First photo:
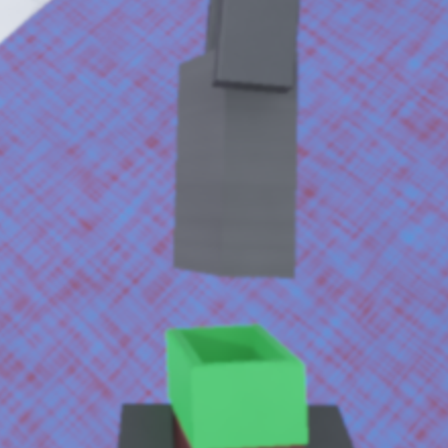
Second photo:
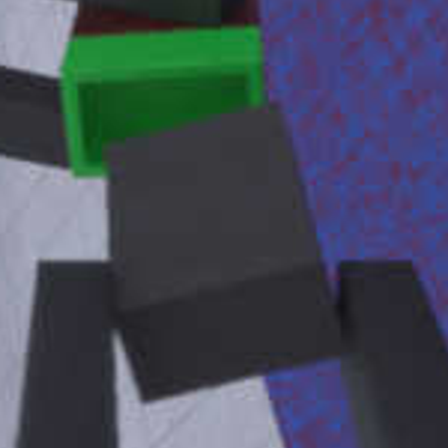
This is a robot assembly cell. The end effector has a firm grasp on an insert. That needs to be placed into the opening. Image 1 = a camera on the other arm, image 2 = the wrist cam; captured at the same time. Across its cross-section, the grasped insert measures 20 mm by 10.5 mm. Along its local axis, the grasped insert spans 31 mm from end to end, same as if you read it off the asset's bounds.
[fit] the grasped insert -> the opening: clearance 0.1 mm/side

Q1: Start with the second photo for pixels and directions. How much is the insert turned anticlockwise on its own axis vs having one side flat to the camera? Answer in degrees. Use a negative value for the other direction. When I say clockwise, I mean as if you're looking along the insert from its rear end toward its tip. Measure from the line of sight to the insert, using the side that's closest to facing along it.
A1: 7.9

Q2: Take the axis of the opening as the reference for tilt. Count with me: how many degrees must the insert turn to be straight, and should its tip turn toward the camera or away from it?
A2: 3.6 degrees, away from the camera.

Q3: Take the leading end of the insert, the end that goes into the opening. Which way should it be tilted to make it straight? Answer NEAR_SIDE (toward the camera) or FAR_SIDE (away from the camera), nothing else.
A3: FAR_SIDE

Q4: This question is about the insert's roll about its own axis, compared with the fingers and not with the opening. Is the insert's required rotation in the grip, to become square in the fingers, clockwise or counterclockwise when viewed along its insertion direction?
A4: Clockwise

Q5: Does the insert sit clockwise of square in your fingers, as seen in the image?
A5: No

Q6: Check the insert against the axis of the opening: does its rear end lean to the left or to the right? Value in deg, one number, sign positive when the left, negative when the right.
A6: -5.8

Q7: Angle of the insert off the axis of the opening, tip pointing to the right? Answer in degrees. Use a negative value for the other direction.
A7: -5.8

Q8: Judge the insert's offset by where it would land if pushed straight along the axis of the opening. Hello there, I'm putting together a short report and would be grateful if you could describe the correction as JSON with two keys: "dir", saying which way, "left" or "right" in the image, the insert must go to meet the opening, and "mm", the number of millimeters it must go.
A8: {"dir": "left", "mm": 4.7}

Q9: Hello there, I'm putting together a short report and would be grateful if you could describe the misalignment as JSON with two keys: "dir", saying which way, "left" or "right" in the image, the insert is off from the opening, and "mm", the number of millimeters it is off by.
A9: {"dir": "right", "mm": 4.7}

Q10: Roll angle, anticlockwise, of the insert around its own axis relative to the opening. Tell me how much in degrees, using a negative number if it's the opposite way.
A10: 10.5

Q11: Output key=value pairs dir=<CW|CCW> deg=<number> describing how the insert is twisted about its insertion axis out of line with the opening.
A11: dir=CCW deg=10.5

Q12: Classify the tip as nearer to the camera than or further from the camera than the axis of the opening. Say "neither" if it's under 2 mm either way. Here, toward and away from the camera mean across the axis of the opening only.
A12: neither

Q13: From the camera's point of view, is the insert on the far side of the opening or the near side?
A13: The far side
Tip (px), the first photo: (230, 273)
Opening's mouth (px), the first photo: (229, 343)
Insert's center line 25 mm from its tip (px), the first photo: (234, 95)
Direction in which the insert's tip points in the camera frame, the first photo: [-0.04, 0.99, -0.13]
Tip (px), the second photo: (203, 162)
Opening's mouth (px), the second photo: (165, 120)
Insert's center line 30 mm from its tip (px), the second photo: (229, 330)
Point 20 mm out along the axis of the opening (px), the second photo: (157, 202)
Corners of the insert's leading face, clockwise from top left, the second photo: (104, 145), (278, 99), (301, 180), (131, 223)
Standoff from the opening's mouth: 8.7 mm
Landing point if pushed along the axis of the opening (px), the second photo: (204, 129)
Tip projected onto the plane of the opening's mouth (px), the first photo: (232, 335)
